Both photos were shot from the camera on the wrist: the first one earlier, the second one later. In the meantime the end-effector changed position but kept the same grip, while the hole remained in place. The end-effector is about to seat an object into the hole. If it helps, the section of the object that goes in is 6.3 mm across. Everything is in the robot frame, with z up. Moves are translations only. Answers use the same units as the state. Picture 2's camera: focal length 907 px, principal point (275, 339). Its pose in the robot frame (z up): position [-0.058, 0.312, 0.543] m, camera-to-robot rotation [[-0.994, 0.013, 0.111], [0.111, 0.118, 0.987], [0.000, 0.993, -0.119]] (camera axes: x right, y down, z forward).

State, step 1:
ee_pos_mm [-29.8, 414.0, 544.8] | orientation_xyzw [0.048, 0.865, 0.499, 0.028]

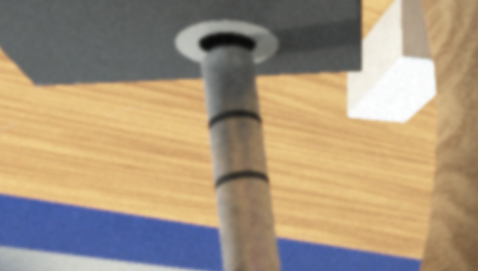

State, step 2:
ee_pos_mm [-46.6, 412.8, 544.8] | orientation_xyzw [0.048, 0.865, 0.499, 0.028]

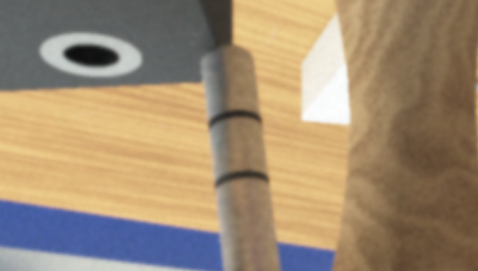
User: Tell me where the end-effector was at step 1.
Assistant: [-29.8, 414.0, 544.8]
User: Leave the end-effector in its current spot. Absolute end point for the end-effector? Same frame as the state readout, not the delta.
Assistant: [-46.6, 412.8, 544.8]
